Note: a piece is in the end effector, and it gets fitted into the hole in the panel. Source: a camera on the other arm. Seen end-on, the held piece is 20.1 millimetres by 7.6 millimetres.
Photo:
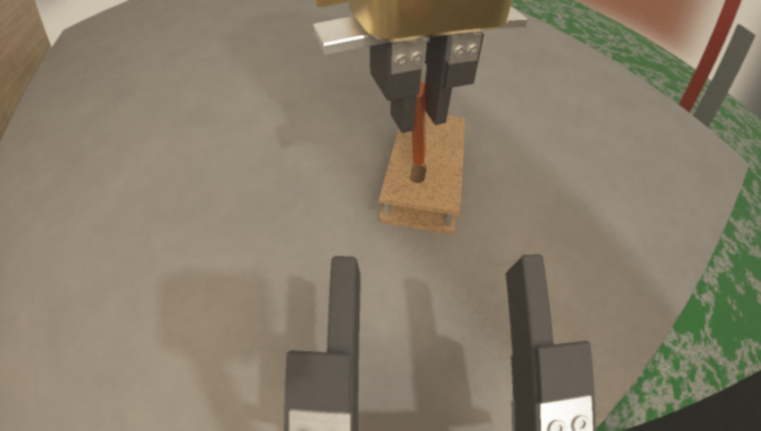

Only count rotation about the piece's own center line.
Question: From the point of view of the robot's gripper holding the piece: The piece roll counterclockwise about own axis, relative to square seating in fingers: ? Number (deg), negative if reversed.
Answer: -30.7

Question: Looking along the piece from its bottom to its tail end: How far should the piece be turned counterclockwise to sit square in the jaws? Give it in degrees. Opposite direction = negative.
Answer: -30.7

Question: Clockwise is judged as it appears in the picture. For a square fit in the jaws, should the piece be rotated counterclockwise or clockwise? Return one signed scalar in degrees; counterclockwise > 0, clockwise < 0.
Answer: 30.7
